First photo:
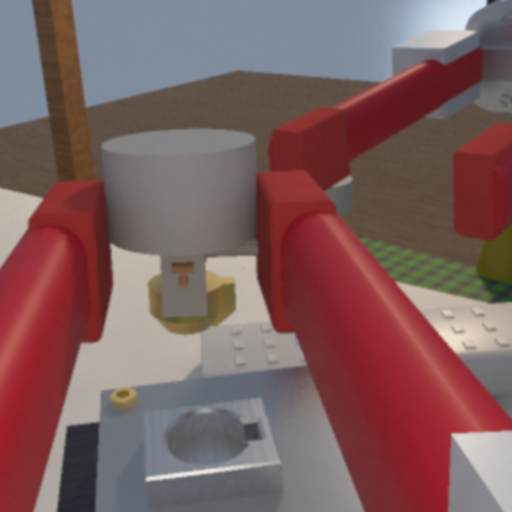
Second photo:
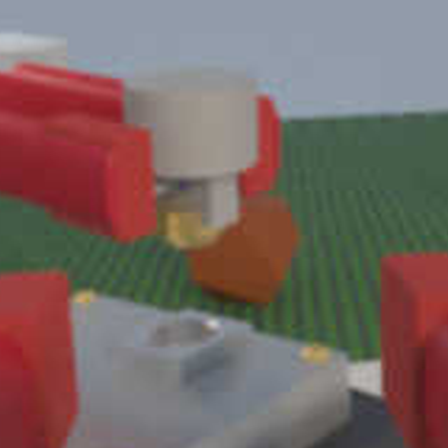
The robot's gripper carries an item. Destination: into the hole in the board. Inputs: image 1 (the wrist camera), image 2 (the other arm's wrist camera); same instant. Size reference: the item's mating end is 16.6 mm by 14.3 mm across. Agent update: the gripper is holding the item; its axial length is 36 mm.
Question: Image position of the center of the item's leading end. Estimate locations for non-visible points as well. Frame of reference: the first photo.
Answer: (187, 325)
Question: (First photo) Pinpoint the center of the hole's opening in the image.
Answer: (207, 434)
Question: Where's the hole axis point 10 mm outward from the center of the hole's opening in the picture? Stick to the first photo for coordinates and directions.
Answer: (203, 390)
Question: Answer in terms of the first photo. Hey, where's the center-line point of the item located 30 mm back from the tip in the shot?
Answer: (179, 172)
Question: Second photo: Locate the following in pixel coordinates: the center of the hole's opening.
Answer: (183, 331)
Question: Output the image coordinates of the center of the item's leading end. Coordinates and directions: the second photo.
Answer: (195, 240)
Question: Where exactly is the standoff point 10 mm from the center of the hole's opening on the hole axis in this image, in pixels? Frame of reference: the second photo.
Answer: (180, 291)
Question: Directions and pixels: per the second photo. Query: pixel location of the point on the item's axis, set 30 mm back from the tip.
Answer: (190, 108)
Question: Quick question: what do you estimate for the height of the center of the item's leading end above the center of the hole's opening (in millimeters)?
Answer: 22.1 mm
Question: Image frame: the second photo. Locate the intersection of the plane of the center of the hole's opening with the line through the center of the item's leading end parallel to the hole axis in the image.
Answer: (201, 332)
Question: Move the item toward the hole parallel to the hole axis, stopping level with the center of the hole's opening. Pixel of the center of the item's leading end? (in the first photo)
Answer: (196, 422)
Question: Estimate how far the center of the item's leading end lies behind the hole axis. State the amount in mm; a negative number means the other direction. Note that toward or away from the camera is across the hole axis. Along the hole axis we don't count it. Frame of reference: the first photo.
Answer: 4.1
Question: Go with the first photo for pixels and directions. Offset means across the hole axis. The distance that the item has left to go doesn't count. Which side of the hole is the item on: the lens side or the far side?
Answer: the far side
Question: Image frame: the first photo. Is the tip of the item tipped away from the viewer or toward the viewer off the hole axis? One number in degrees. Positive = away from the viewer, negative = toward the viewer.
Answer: -5
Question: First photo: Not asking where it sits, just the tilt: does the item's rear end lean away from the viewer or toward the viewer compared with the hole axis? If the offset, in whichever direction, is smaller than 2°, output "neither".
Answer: away
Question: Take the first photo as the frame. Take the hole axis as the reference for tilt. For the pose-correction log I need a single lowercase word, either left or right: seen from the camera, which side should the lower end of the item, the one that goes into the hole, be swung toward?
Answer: right
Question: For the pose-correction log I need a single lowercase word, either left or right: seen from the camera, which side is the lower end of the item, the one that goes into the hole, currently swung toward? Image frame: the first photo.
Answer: left
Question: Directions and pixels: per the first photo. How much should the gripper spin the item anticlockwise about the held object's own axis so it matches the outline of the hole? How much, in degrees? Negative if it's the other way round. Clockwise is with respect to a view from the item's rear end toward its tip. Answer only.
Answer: 5
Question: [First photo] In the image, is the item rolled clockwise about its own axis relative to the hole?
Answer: yes
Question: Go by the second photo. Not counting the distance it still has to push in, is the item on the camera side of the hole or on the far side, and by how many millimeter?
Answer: On the camera side, 1.6 mm.
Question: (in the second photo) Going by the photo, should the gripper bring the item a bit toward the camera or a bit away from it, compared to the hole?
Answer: A bit away from the camera, 1.6 mm.
